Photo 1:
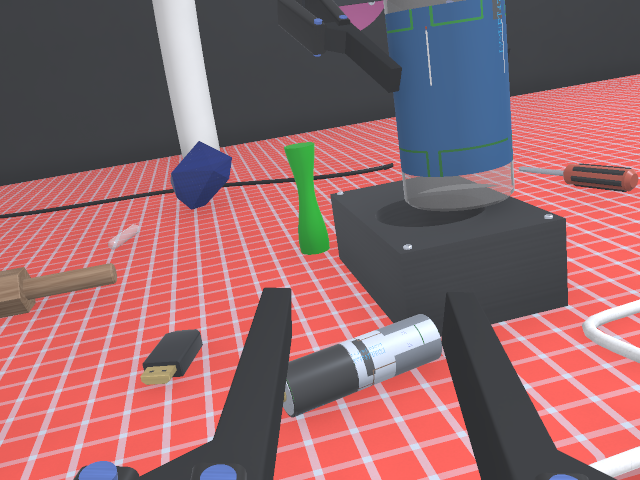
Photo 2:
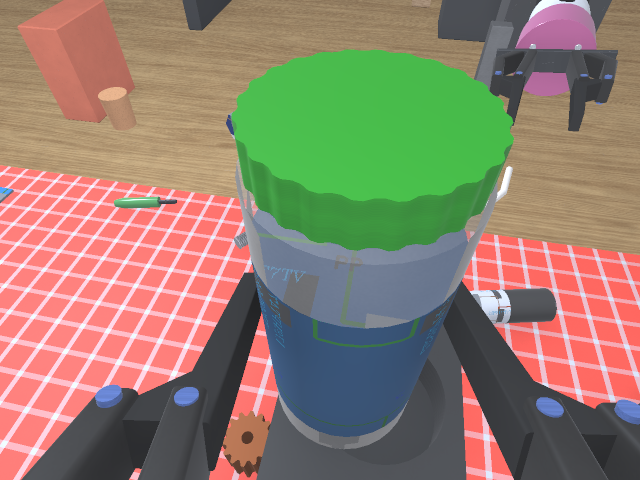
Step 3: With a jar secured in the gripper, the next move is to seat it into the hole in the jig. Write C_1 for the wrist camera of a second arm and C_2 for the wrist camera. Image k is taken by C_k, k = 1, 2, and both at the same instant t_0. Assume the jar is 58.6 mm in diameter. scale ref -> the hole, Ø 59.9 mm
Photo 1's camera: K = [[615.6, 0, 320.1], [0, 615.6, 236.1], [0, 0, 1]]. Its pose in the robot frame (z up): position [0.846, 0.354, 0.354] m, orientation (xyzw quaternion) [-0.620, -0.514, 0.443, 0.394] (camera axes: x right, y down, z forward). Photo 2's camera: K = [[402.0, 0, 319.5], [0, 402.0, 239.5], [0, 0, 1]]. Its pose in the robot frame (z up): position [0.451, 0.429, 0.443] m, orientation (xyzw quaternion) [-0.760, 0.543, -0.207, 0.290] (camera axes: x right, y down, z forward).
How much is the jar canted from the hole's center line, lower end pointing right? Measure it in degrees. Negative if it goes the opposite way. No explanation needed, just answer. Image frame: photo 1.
0
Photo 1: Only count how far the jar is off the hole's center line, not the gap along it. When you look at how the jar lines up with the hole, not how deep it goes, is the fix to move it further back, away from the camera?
No
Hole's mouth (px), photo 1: (429, 209)
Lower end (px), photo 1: (458, 196)
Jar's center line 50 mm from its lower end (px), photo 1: (451, 104)
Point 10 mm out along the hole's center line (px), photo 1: (428, 191)
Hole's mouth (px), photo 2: (378, 391)
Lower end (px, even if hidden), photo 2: (342, 380)
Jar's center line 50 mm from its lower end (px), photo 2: (347, 324)
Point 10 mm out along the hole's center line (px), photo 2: (381, 382)
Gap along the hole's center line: 0.0041 m
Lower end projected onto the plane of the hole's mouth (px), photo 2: (341, 383)
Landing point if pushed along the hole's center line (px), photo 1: (459, 203)
